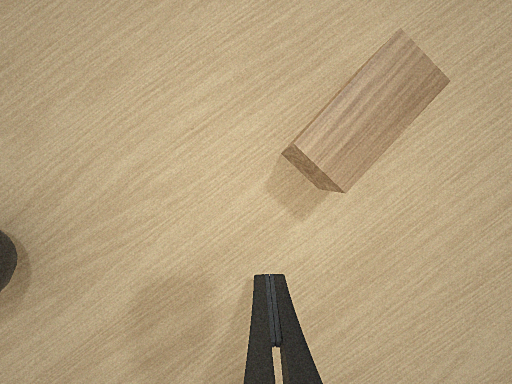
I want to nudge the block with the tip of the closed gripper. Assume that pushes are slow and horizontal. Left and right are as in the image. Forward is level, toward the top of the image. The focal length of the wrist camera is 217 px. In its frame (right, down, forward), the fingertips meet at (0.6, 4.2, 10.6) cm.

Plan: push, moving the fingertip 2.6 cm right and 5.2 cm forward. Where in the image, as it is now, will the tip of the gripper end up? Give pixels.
(322, 169)

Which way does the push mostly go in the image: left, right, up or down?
up

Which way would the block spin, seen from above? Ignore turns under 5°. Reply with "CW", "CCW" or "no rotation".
no rotation
